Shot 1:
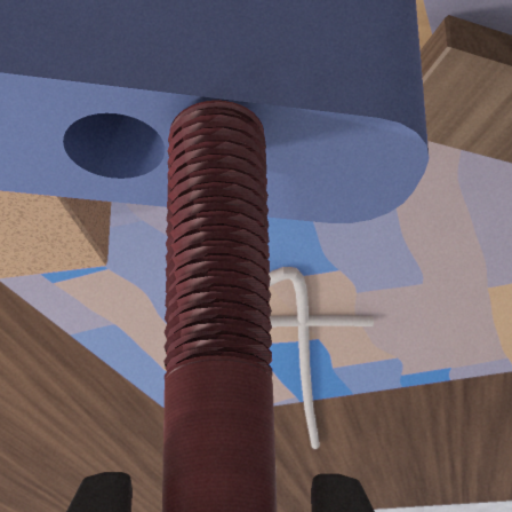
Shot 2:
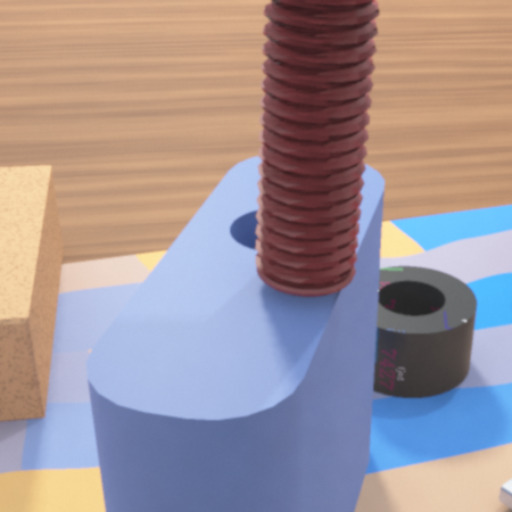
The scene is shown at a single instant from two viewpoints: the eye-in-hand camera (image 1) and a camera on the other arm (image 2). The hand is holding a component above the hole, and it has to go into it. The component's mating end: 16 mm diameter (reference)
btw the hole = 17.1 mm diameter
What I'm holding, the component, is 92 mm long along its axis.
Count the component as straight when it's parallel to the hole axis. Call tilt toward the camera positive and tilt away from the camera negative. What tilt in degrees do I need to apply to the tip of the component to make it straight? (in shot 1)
+3°
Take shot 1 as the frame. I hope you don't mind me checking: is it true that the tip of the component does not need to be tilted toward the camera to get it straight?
No
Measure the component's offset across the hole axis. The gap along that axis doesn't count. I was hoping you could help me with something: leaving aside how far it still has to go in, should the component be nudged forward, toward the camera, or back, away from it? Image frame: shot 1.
back
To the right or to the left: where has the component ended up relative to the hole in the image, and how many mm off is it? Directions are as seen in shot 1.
To the right, 16.8 mm
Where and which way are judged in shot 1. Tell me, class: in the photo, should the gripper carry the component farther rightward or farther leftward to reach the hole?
It should carry it farther leftward.
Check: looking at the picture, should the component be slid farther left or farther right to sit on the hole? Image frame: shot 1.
Farther left
